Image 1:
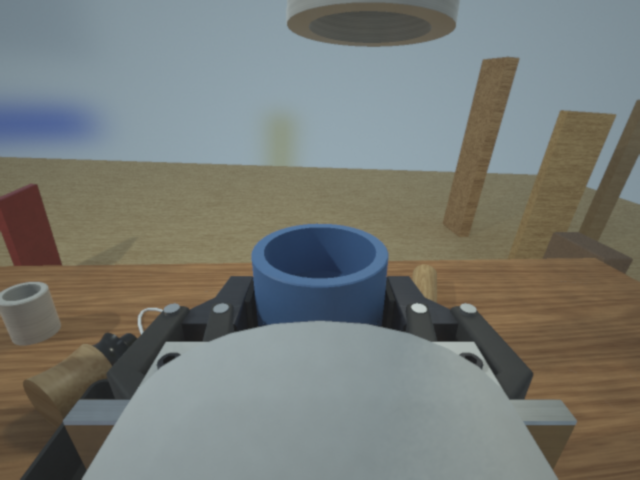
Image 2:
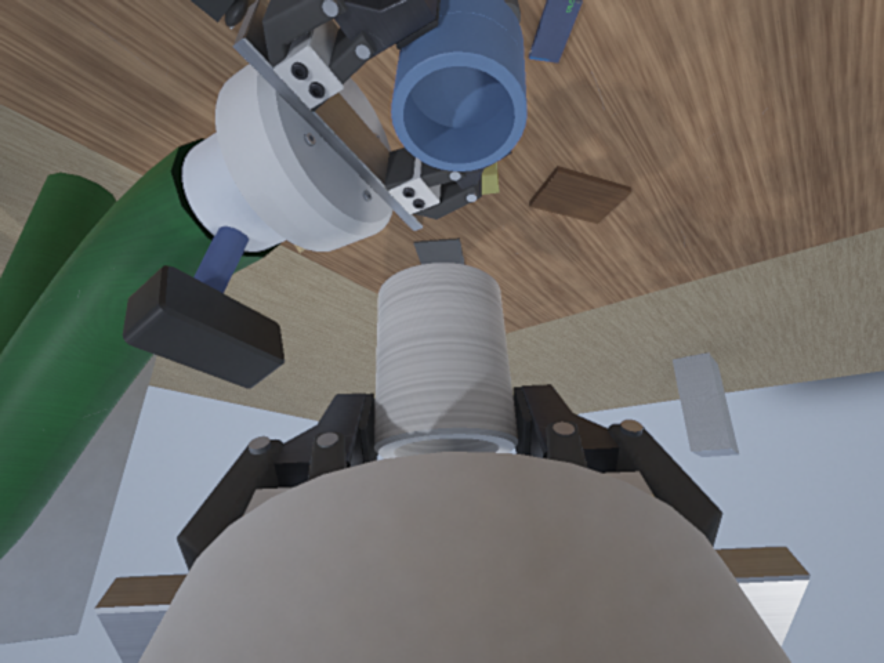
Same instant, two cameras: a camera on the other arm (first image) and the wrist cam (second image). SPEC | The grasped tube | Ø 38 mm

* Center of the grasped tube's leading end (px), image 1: [368, 29]
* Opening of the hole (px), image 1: [320, 248]
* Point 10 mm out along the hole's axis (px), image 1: [320, 221]
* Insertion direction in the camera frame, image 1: [0.00, 0.91, 0.43]
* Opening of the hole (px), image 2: [458, 120]
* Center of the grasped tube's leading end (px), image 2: [439, 298]
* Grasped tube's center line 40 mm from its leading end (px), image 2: [445, 424]
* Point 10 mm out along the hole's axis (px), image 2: [457, 140]
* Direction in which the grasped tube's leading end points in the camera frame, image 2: [-0.04, -0.89, 0.46]
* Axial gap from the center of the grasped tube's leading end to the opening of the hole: 62.5 mm
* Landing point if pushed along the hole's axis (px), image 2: [448, 155]
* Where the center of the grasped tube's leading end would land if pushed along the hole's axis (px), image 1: [356, 264]
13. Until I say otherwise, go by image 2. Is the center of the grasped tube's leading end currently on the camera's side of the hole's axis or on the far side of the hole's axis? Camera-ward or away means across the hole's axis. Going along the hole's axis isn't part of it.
Far side
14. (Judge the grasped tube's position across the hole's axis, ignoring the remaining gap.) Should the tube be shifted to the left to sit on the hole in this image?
No
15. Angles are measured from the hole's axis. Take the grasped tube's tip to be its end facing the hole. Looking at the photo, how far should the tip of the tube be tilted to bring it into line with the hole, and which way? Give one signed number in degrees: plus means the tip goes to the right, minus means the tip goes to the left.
5°
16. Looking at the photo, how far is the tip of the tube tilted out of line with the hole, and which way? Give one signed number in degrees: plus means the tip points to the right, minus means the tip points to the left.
-5°
